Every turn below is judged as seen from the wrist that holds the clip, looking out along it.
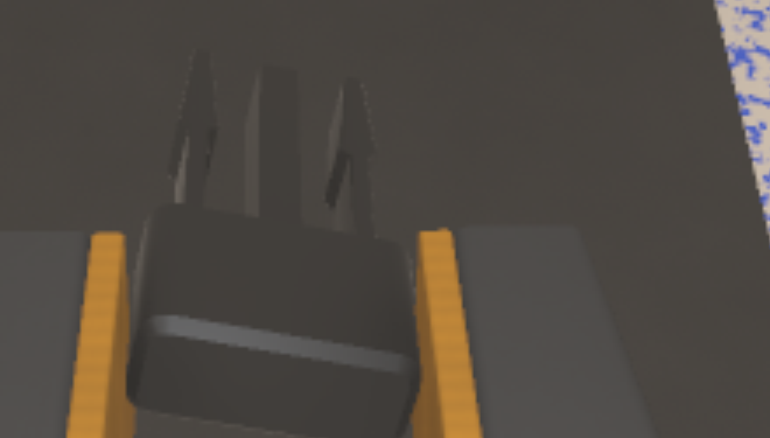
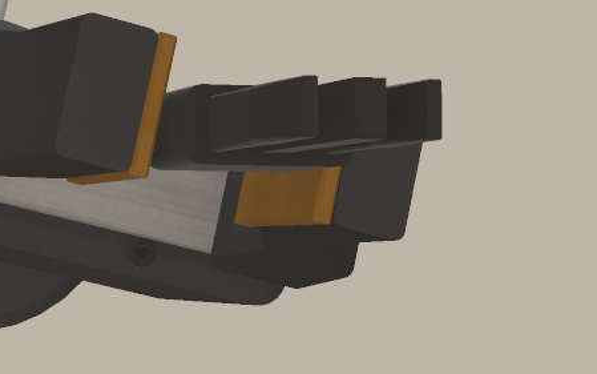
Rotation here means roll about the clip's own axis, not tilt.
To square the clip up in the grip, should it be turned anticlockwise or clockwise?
Anticlockwise
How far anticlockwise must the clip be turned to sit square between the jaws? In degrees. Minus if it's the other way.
12.6
